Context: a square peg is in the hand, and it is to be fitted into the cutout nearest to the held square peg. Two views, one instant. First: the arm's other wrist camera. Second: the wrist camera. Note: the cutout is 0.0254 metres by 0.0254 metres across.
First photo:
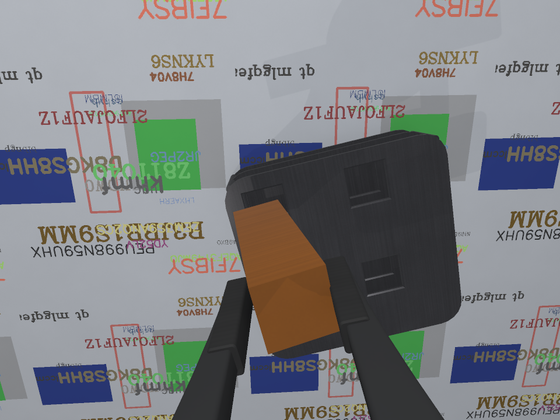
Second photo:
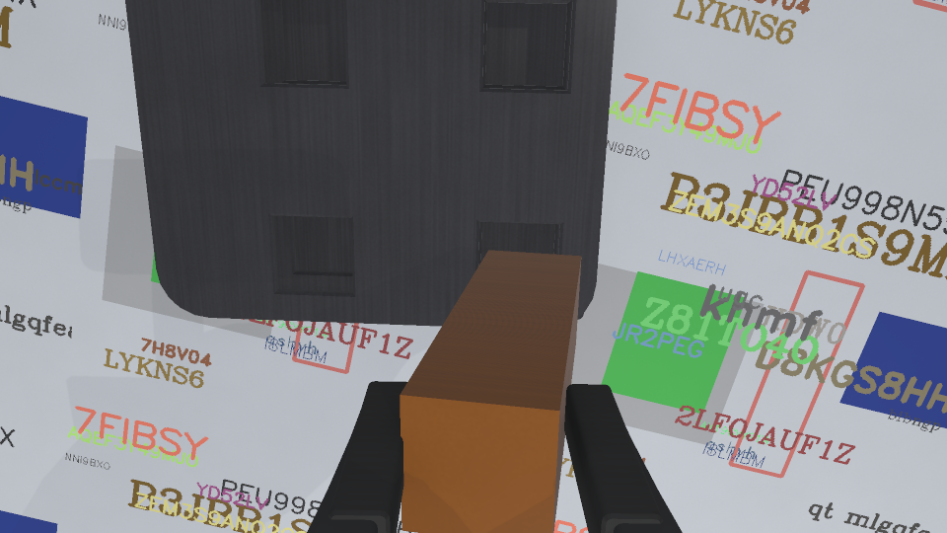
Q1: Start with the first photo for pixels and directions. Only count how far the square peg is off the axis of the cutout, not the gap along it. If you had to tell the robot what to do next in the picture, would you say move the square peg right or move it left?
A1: I'd say move it right.
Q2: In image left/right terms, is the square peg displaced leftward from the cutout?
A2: Yes
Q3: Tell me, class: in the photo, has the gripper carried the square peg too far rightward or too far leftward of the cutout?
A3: It has carried it too far leftward.
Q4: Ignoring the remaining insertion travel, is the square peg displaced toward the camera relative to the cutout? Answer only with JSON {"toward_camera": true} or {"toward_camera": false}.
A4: {"toward_camera": false}
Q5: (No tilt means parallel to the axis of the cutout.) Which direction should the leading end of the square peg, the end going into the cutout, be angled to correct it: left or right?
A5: right
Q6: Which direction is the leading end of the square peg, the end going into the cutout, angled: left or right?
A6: left
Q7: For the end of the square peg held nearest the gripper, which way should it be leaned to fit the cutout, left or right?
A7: left
